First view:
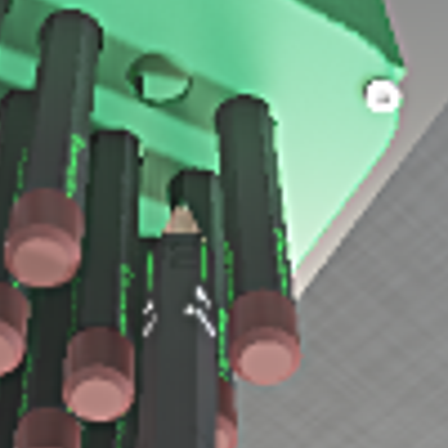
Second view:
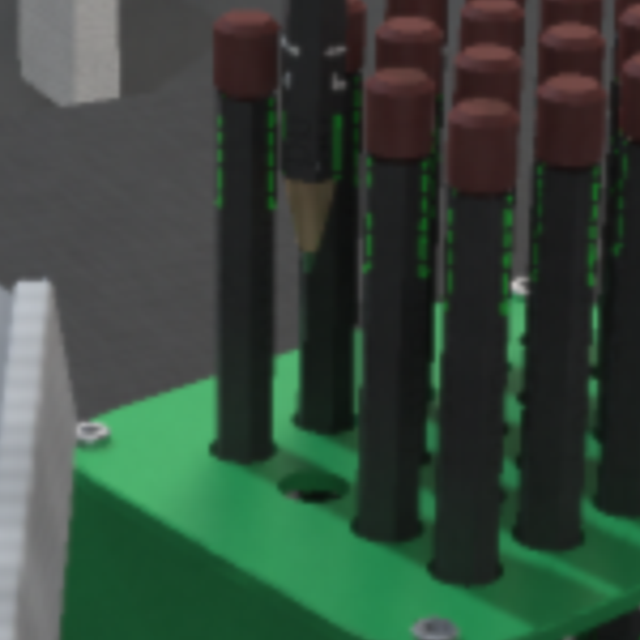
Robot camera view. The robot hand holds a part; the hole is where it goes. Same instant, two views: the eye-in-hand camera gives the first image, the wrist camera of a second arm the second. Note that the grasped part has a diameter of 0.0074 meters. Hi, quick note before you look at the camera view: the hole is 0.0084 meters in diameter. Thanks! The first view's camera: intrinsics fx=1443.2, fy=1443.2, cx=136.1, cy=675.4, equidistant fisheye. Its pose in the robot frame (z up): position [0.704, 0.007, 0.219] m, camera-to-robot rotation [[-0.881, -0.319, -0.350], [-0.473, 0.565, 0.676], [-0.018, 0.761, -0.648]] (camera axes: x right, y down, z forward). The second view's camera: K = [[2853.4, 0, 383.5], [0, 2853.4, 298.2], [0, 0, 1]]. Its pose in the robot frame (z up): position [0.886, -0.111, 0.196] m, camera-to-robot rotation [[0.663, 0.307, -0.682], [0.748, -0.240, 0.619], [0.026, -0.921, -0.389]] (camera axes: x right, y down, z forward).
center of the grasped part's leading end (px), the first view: (181, 202)
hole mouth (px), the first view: (159, 80)
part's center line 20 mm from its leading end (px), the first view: (180, 296)
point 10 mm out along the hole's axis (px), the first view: (159, 114)
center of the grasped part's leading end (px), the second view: (307, 272)
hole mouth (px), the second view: (313, 486)
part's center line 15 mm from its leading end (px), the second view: (311, 147)
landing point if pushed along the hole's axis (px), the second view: (304, 468)
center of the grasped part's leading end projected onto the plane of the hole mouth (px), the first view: (180, 107)
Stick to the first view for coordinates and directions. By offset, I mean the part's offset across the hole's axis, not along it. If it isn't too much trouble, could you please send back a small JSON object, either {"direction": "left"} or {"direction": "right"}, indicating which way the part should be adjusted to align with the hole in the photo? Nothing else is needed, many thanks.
{"direction": "left"}
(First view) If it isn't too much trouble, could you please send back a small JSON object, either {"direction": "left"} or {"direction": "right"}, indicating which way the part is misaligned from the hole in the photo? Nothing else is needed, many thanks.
{"direction": "right"}
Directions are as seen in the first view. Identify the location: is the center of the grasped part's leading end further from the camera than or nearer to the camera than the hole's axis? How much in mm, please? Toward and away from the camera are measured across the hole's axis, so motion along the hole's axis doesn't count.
4.1 mm further
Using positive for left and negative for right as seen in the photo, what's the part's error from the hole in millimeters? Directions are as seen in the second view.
+1.1 mm
